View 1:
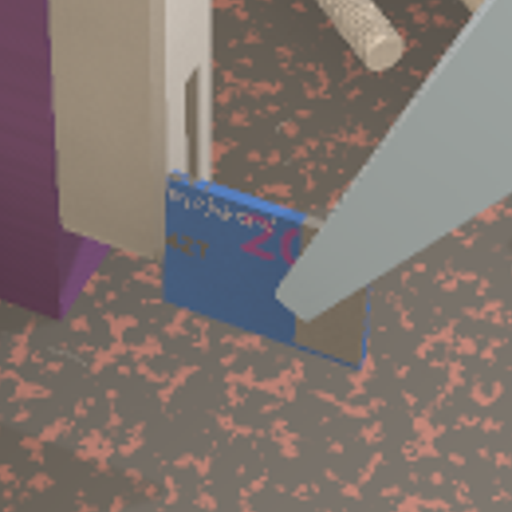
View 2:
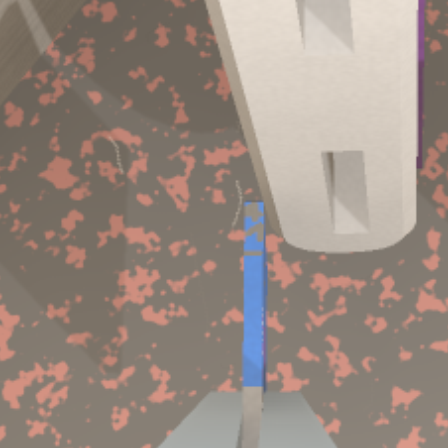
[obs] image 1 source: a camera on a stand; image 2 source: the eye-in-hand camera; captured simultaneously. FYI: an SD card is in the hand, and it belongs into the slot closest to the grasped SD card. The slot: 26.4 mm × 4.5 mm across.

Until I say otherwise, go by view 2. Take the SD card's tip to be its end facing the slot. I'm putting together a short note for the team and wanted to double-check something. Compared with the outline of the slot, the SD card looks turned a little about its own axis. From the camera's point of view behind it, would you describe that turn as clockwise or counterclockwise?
Clockwise
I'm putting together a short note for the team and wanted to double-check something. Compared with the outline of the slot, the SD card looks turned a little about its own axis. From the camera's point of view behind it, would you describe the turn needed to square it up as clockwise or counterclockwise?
Counterclockwise
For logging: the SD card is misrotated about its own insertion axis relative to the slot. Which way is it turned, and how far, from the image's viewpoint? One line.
clockwise 4.7 degrees
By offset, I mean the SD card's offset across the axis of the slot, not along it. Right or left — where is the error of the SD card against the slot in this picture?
Left
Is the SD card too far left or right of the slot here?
left
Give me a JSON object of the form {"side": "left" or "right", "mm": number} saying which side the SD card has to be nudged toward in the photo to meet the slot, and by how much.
{"side": "right", "mm": 10.6}
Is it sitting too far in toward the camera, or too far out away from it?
Too far out away from it
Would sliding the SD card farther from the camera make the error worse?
Yes
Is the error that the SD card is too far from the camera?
Yes
